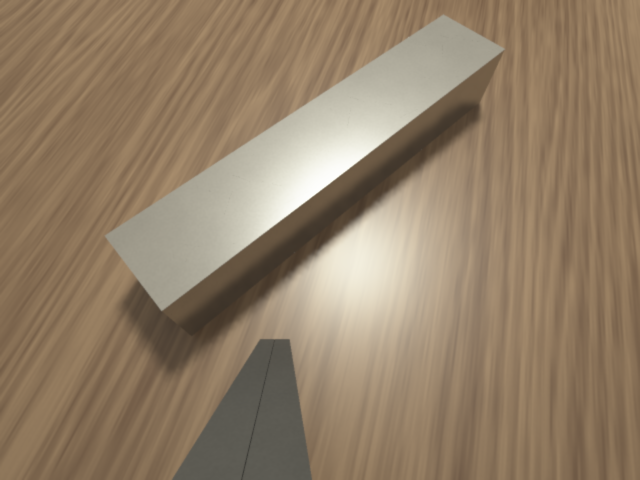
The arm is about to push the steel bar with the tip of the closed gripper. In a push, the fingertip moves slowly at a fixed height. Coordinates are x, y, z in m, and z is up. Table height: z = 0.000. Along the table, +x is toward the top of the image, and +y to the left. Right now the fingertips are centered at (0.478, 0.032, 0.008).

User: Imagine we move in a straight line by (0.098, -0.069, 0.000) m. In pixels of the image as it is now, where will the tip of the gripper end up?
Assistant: (440, 126)

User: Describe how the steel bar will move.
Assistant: It slides along with almost no turn.
